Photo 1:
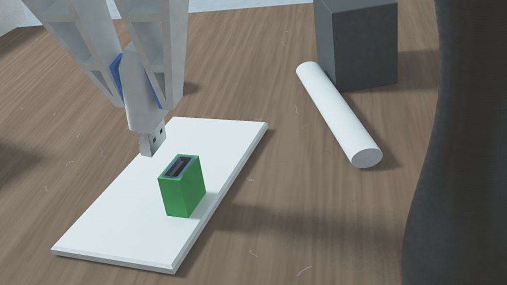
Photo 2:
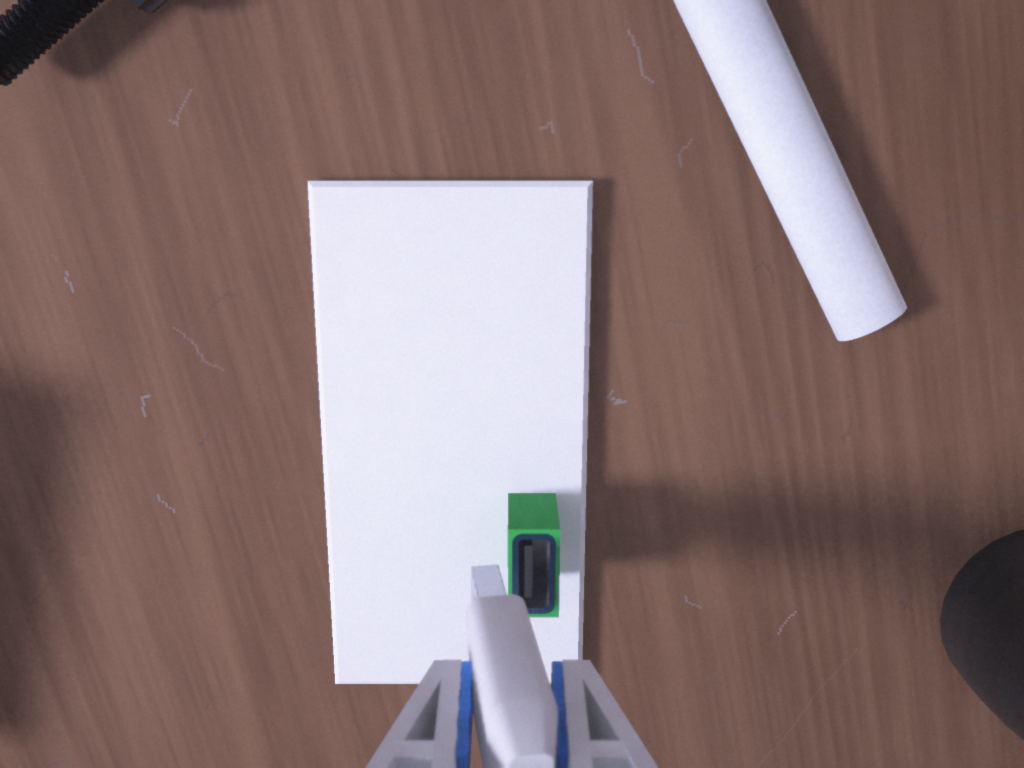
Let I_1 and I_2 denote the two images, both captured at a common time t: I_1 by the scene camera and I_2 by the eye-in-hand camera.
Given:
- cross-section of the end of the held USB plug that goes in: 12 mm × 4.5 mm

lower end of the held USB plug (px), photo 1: (153, 146)
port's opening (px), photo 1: (178, 166)
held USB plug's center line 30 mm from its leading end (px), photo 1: (143, 75)
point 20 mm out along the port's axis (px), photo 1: (167, 117)
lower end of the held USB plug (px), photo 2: (484, 596)
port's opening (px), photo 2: (533, 574)
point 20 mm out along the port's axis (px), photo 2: (536, 634)
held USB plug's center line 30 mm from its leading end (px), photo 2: (514, 722)
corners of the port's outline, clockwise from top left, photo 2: (518, 539), (549, 539), (548, 608), (518, 608)
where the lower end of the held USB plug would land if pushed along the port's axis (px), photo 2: (486, 575)
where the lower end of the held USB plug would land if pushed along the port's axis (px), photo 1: (158, 164)

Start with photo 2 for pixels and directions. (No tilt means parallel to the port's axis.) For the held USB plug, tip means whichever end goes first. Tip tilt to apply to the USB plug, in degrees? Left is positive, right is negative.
-9.2°

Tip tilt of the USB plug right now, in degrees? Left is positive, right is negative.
+9.2°

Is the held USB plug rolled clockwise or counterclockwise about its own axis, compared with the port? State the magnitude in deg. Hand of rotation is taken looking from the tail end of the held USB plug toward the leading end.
0.0°

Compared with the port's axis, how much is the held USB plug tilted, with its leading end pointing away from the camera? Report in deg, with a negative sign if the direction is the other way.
-5.4

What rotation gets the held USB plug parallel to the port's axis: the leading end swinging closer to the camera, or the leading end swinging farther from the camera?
farther

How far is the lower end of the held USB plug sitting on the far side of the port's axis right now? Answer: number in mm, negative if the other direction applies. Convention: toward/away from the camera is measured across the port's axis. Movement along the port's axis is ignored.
0.2

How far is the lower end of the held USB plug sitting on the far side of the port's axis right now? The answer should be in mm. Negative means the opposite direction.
0.2
